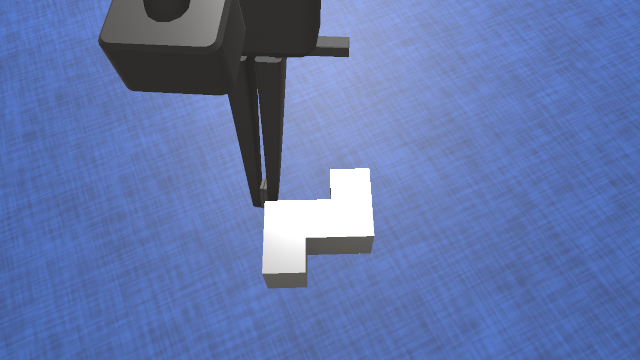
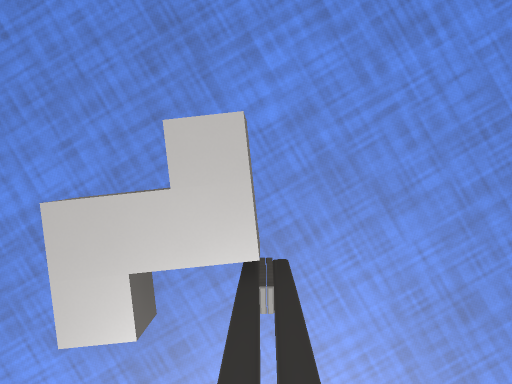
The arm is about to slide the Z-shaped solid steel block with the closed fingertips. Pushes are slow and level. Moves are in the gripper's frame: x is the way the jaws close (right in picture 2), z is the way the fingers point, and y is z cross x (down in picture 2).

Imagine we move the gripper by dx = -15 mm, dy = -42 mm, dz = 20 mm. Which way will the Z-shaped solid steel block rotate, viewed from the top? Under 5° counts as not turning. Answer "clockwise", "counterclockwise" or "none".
counterclockwise

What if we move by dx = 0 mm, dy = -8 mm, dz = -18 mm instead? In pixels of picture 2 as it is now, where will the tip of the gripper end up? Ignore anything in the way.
[266, 283]

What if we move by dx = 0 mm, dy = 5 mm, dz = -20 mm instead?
[267, 315]

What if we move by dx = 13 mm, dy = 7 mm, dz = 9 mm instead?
[298, 269]

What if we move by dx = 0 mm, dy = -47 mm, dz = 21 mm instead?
[262, 133]
